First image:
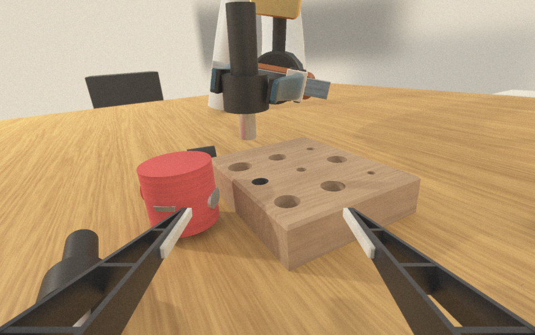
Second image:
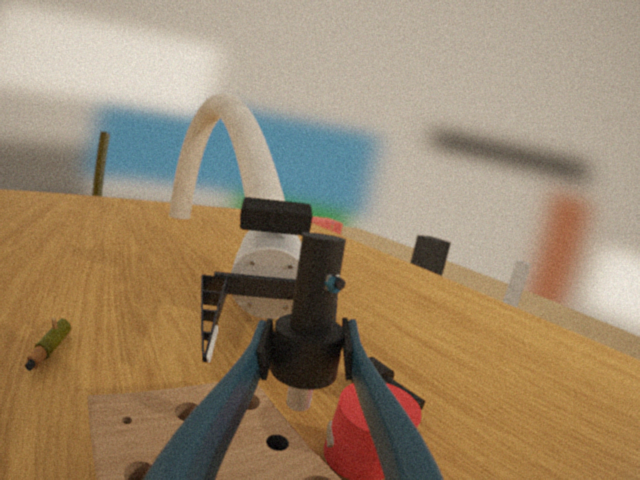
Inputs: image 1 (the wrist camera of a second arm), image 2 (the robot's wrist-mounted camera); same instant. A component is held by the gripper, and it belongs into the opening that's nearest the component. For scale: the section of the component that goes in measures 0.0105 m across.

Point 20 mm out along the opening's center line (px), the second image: x=282, y=415
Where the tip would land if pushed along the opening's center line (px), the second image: x=288, y=445
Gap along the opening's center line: 30.1 mm

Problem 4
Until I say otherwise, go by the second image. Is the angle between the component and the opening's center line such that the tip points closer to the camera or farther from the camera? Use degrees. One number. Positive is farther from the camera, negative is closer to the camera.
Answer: -3

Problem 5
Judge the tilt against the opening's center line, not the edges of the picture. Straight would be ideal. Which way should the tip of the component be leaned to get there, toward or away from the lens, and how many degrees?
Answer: Away from the lens, 3°
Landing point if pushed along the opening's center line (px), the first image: x=252, y=180

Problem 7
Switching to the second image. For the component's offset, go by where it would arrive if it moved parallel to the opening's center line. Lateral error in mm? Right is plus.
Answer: 5.6 mm
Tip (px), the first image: x=248, y=137
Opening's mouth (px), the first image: x=260, y=181
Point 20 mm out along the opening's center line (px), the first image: x=257, y=153
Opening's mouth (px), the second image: x=277, y=442
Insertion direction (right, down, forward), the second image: [-0.20, 0.96, 0.17]
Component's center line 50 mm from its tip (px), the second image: x=314, y=299
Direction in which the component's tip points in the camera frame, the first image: [0.03, 0.91, 0.42]
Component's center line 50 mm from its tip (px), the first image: x=243, y=52
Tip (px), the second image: x=298, y=404

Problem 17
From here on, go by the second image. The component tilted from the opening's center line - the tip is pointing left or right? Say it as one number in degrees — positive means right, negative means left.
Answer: 3

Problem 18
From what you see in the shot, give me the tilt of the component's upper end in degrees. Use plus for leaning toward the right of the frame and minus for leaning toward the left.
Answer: -3°
